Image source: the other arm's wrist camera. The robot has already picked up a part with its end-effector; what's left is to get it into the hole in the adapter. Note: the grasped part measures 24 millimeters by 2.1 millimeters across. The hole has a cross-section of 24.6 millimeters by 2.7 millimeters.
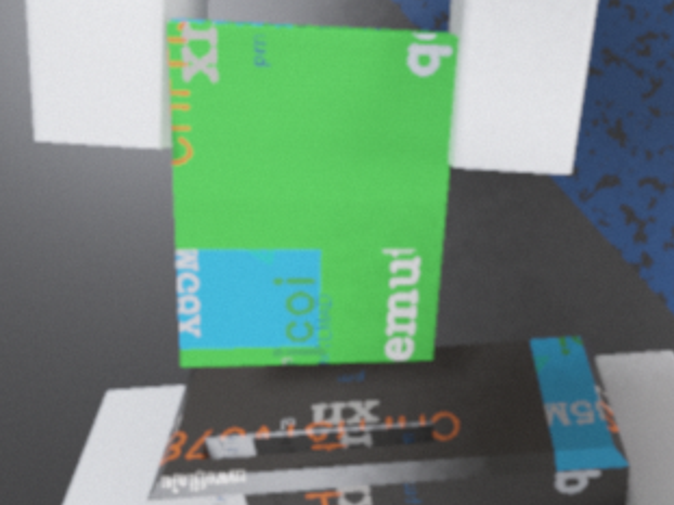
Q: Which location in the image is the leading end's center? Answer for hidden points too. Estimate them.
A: (310, 358)
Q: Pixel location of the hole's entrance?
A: (318, 440)
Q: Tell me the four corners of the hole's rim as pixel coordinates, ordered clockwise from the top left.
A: (206, 439), (431, 423), (432, 441), (201, 457)
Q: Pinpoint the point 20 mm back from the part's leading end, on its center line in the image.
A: (314, 164)
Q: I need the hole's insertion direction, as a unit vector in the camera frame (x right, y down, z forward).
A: [0.05, 0.86, 0.51]
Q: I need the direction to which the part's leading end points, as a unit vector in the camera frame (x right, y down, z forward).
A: [-0.08, 0.93, 0.36]
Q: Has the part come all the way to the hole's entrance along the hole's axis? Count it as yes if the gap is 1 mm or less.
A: No
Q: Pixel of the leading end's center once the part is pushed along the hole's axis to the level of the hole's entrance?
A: (326, 448)
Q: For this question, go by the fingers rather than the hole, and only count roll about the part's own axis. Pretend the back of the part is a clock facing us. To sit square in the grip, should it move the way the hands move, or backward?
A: It should move the way the hands move, 8°.
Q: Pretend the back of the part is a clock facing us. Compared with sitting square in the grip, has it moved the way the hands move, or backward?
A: It has moved backward, 8°.
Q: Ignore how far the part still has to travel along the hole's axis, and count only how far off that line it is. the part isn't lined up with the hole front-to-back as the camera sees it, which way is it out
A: forward, toward the camera
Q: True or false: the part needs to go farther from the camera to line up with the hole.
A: True
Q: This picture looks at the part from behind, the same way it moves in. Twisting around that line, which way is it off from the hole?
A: Counterclockwise.
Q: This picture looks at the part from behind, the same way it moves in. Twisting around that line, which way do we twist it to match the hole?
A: Clockwise.
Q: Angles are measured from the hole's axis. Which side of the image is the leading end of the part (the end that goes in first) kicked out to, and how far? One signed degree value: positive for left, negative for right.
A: 10°
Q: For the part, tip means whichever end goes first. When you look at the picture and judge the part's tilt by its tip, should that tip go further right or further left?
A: The tip should go further right.
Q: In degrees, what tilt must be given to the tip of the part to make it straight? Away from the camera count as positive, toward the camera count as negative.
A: +7°
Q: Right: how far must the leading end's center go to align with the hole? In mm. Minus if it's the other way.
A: -0.7
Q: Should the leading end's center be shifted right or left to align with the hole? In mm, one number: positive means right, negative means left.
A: -0.7
